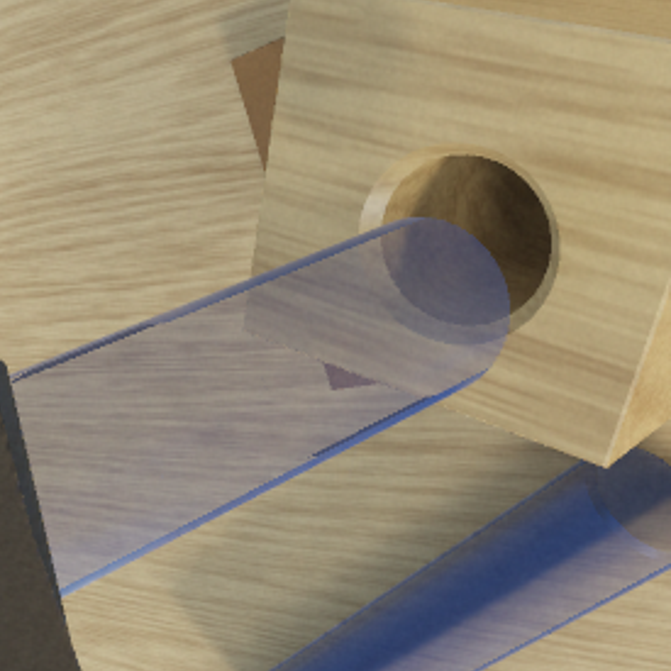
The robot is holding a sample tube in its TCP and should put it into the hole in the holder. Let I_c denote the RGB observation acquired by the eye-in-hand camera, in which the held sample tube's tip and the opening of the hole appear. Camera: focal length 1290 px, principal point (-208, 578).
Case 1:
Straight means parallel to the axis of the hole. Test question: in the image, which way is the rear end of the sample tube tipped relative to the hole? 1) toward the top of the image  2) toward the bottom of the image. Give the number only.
1
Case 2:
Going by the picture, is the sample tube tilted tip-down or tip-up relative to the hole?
tip-down
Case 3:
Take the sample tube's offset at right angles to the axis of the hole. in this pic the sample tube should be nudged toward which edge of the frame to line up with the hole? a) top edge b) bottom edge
a
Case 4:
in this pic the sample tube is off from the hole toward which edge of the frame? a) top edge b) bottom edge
b
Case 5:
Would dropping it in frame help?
No
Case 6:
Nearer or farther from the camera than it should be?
nearer
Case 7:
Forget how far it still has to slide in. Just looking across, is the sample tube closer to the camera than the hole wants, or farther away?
closer
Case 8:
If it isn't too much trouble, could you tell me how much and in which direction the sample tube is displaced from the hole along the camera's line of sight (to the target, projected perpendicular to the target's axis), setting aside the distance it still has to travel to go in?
3 mm toward the camera
